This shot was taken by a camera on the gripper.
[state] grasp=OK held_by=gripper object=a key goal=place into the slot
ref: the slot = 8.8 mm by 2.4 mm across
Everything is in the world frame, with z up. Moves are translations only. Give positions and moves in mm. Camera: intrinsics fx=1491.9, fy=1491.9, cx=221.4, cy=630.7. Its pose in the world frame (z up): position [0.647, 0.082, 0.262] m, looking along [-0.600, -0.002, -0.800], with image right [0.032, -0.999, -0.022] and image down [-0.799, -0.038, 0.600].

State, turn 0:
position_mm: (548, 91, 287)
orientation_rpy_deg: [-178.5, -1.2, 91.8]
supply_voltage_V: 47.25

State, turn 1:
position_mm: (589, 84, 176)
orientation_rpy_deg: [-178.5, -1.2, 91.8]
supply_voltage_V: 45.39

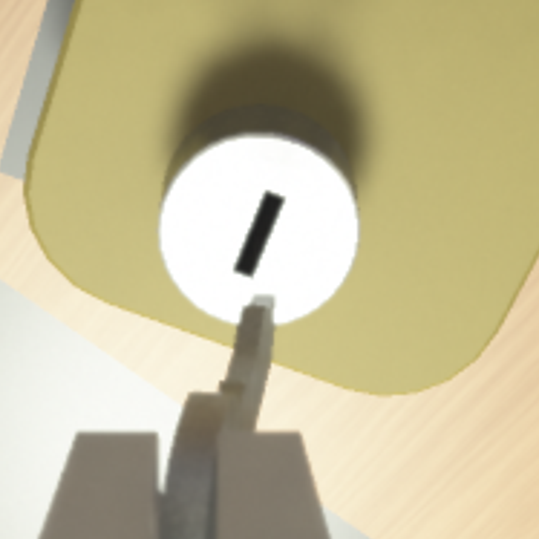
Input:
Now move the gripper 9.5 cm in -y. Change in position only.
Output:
(0, -95, 0)
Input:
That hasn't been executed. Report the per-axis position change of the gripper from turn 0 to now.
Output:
(41, -7, -111)
